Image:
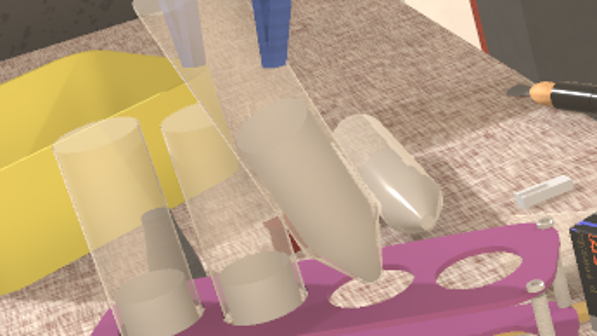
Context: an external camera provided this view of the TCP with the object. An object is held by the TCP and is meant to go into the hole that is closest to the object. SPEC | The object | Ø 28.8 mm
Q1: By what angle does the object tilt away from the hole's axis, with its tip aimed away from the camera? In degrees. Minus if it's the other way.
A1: 15
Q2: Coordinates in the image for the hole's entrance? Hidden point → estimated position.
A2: [370, 285]
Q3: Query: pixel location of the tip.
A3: [373, 277]
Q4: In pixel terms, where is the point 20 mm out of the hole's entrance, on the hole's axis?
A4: [355, 232]
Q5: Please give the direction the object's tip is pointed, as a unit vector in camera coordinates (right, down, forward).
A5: [0.37, 0.69, 0.62]
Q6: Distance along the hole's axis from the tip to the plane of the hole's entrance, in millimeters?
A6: 3.5 mm
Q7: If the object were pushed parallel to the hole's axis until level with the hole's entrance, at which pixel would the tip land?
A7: [376, 286]
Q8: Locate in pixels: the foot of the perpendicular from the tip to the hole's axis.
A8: [368, 276]
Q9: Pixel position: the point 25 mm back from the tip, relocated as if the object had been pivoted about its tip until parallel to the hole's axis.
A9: [354, 211]
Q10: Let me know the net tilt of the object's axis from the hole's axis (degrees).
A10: 20 degrees
